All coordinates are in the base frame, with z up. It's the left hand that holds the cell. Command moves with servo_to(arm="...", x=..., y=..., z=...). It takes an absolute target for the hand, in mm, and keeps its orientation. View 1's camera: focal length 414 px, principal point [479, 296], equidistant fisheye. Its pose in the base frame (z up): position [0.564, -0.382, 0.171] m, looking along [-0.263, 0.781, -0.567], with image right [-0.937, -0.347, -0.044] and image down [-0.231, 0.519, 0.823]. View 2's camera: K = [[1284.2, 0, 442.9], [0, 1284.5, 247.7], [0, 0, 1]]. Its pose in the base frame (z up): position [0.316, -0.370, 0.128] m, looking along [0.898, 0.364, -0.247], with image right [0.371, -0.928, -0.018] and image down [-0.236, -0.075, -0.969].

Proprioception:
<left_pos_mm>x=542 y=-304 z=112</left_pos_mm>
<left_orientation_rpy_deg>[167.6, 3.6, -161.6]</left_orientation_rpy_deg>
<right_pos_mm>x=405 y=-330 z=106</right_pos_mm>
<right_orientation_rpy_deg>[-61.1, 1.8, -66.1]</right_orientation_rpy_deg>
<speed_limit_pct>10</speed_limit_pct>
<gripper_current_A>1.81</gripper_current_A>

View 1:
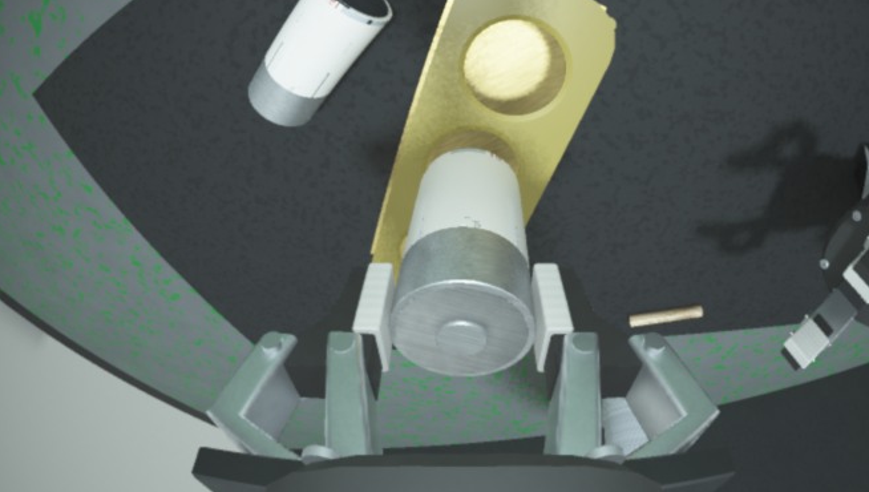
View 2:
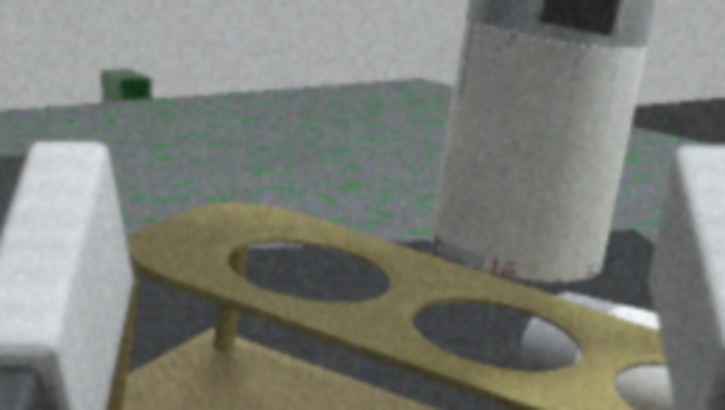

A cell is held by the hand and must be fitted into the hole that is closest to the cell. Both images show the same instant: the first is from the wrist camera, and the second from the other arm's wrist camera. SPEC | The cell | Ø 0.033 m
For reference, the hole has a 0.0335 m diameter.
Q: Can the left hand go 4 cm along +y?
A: servo_to(arm="left", x=542, y=-264, z=112)
